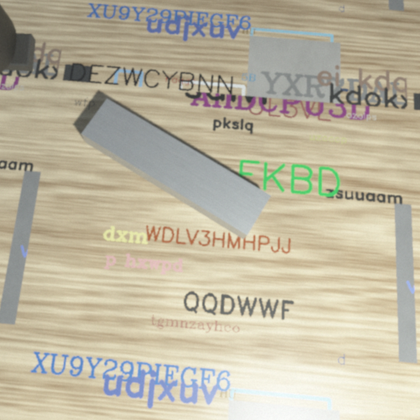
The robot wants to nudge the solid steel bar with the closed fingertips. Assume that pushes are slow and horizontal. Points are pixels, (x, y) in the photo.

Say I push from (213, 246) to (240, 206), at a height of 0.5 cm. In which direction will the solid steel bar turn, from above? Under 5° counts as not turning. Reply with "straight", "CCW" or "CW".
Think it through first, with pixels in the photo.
In the photo, it goes mostly up.
The center of mass is at (174, 168).
The push's line passes right of the center of mass.
Pushing up, right of the center of mass, turns it counterclockwise.
Answer: CCW
